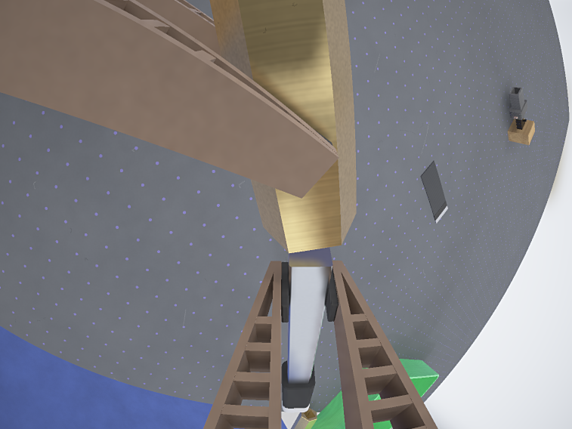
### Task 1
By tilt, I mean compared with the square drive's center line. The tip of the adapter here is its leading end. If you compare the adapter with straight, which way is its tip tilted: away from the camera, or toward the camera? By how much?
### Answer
Away from the camera, 3 degrees
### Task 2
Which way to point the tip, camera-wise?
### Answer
Toward the camera.
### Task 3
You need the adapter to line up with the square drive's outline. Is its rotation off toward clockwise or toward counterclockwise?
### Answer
It's off toward counterclockwise.
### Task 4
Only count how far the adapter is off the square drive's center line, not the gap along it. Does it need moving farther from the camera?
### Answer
Yes.
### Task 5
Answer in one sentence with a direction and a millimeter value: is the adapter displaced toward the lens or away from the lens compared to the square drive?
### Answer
It is displaced 1.3 mm toward the lens.
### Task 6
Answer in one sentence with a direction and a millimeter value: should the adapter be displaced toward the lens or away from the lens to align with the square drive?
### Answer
It should be displaced 1.3 mm away from the lens.
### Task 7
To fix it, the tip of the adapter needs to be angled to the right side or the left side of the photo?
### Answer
It needs to be angled to the left side.
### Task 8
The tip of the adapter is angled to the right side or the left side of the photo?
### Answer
It is angled to the right side.
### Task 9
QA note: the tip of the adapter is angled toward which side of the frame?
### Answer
Right
